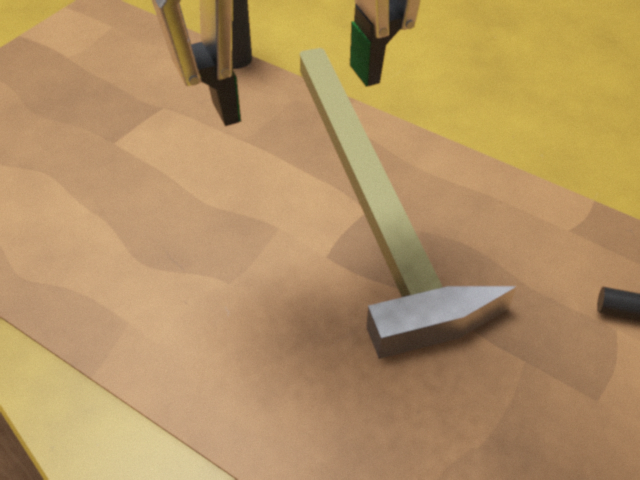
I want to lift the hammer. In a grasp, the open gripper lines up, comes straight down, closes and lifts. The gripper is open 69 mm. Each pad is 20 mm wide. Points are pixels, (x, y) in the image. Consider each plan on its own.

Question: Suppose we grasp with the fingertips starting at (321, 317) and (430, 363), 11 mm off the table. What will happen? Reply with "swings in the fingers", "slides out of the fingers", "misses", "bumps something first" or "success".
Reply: slides out of the fingers

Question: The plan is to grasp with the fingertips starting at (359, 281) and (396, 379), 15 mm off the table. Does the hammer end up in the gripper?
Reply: Yes.

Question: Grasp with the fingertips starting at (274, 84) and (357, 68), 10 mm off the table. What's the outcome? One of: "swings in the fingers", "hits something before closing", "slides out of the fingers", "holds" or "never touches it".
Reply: swings in the fingers
